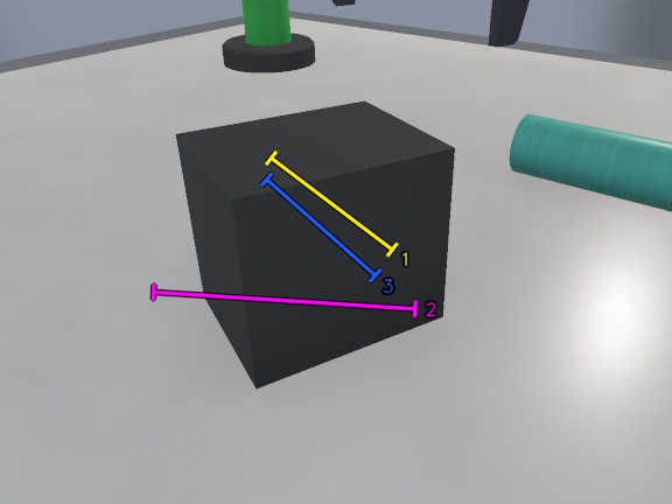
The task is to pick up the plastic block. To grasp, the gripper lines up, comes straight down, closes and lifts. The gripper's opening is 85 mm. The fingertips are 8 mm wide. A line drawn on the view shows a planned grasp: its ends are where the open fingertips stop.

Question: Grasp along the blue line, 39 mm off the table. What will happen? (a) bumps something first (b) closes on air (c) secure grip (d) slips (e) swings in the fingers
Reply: c
